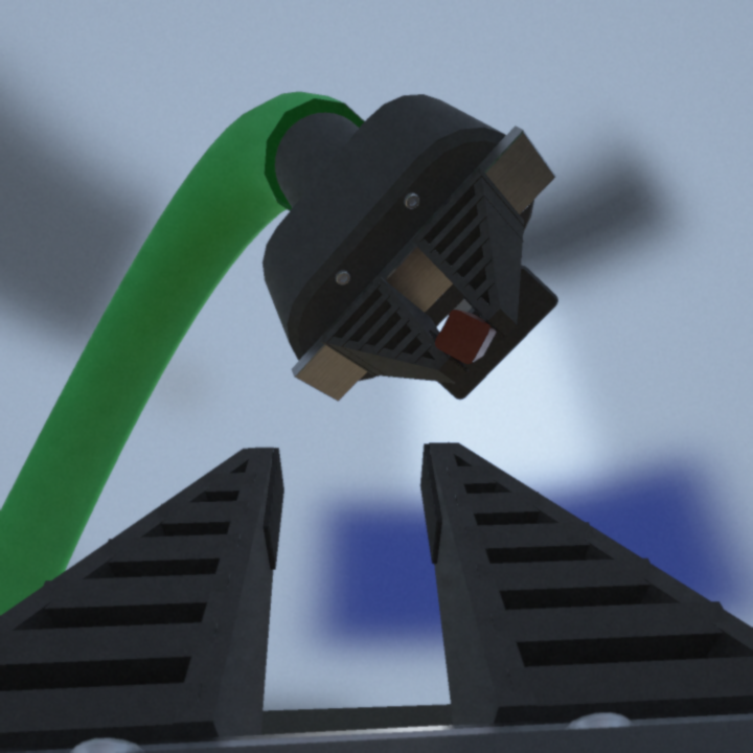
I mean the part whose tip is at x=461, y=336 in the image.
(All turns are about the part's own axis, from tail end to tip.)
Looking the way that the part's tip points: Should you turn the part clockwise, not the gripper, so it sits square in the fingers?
no
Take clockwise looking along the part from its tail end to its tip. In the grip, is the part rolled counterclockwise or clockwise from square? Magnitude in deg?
clockwise, 17°
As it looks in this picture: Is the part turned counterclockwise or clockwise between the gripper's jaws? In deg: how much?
counterclockwise, 17°
